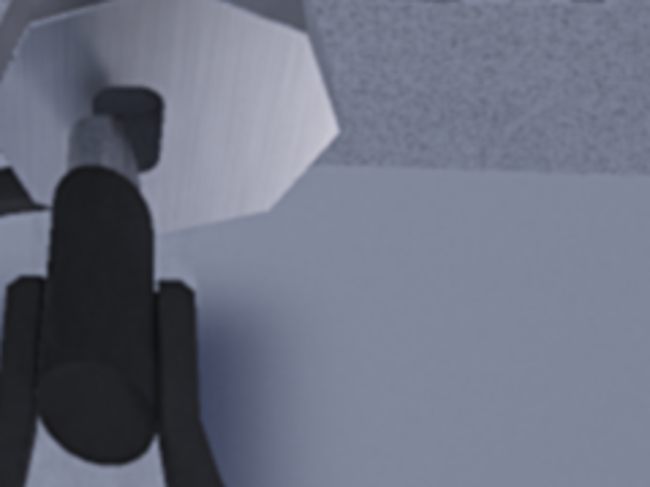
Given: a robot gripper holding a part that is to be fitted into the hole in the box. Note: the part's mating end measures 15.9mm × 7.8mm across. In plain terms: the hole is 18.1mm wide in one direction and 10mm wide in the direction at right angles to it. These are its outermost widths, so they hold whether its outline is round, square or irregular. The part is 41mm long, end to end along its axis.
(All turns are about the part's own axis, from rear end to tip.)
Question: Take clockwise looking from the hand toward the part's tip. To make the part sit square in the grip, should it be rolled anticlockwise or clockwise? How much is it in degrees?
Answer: clockwise, 13 deg
